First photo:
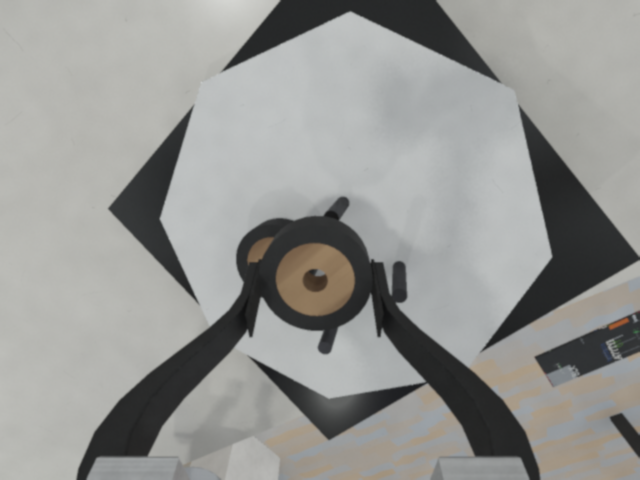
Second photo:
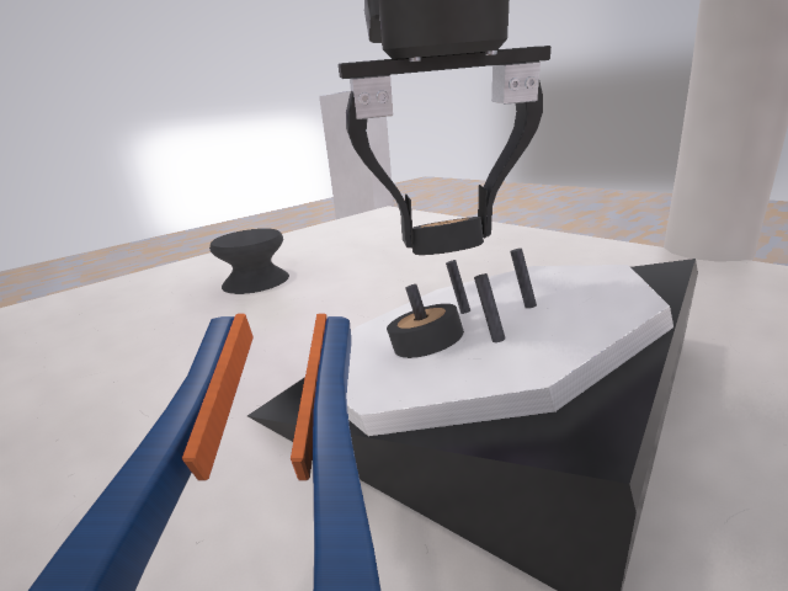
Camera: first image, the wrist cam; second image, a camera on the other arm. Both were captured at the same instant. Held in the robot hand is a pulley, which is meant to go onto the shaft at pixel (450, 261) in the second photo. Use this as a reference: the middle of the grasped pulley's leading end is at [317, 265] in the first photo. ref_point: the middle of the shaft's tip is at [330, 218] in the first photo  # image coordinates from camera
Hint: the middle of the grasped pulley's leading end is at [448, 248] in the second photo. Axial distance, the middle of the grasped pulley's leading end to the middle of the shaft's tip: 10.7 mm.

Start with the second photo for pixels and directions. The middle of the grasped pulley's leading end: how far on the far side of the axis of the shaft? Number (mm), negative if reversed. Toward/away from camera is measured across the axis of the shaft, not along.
-16.7
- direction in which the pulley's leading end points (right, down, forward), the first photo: [0.04, -0.29, 0.96]
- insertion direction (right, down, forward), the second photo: [0.31, 0.93, 0.21]
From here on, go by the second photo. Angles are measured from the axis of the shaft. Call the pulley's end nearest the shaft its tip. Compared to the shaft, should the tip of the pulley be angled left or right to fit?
Right.
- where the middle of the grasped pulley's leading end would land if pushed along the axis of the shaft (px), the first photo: [323, 256]
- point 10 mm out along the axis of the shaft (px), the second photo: [446, 246]
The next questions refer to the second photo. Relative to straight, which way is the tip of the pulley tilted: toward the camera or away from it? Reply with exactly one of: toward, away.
toward
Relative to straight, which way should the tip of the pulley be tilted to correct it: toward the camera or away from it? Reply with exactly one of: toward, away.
away
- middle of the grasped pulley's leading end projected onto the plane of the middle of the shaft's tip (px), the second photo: [453, 266]
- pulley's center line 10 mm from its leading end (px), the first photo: [316, 275]
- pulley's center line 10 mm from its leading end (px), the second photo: [445, 230]
